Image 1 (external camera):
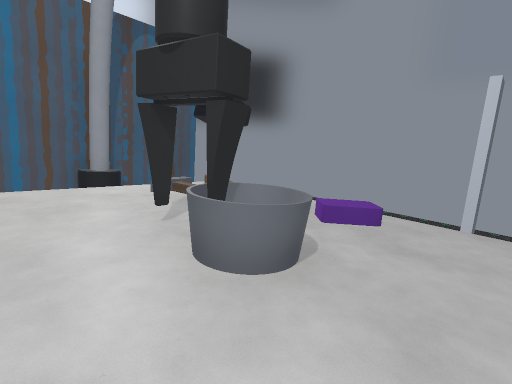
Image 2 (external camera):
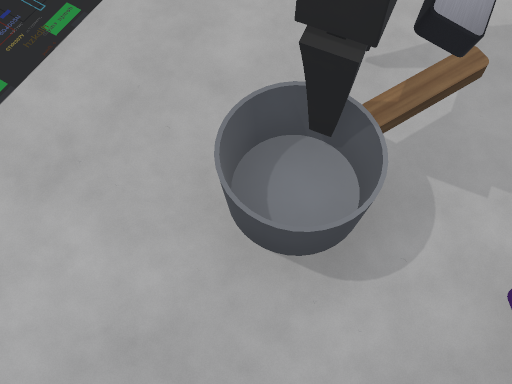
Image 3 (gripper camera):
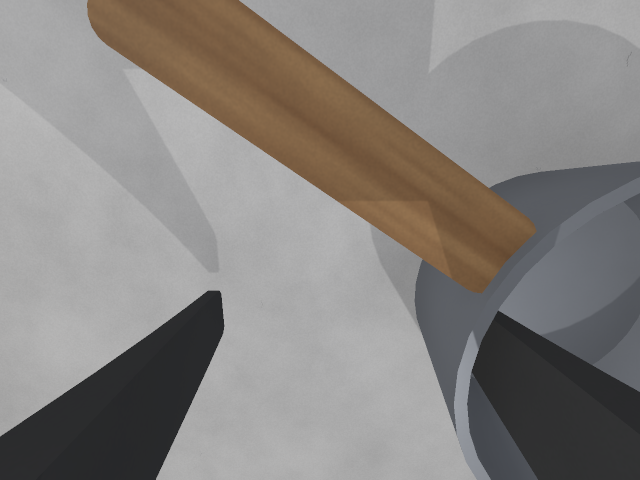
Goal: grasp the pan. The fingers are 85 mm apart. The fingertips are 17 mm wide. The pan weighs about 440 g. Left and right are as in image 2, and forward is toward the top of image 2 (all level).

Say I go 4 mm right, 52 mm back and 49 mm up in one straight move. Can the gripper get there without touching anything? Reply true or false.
true
